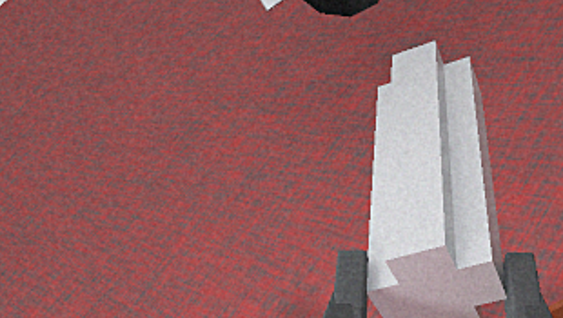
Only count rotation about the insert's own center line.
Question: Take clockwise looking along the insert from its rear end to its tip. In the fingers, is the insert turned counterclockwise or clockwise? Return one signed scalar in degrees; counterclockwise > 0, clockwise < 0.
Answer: +21.6
